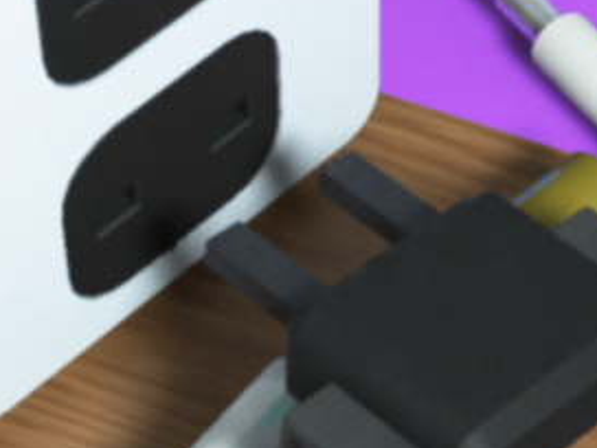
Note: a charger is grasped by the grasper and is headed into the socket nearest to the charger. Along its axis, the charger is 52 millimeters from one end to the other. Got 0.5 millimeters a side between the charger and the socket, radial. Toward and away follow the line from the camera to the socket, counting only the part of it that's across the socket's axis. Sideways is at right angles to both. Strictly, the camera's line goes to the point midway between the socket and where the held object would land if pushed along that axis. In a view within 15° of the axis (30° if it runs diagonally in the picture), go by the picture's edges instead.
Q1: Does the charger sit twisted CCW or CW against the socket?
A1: It sits twisted 10° CW.
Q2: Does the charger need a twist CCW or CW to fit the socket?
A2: It needs a 10° twist CCW.
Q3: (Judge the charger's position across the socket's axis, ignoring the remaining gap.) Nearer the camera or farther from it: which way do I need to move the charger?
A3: Farther from it.
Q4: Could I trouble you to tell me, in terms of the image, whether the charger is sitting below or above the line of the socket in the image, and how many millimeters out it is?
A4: Above, 4.1 mm
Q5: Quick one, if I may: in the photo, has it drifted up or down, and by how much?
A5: Up, 4.1 mm
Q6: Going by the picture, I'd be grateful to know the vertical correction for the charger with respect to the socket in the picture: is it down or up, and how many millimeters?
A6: Down, 4.1 mm
